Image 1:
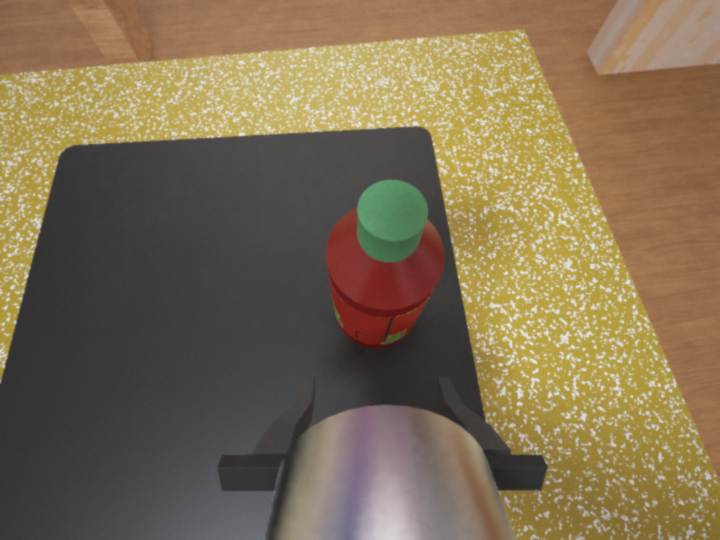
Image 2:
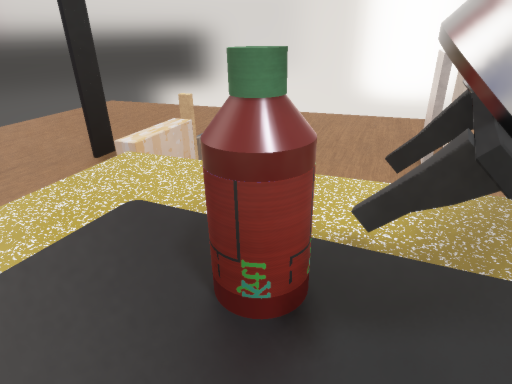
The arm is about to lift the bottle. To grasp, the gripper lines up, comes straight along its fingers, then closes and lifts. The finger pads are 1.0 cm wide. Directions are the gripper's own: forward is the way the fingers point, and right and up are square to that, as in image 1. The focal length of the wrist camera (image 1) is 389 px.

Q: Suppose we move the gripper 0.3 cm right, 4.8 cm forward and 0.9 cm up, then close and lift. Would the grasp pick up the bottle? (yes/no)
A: no

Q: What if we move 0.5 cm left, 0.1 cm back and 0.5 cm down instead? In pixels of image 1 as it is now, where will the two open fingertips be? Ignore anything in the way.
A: [306, 395] and [426, 395]

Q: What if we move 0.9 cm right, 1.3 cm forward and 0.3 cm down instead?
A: [336, 373] and [448, 373]

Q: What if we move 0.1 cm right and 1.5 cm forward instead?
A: [320, 366] and [433, 366]

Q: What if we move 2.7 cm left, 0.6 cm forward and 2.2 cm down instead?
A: [265, 412] and [378, 412]

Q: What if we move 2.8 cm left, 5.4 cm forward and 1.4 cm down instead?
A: [279, 346] and [372, 346]

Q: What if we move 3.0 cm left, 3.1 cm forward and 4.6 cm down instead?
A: [271, 415] and [368, 415]

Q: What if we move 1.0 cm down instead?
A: [316, 403] and [435, 403]
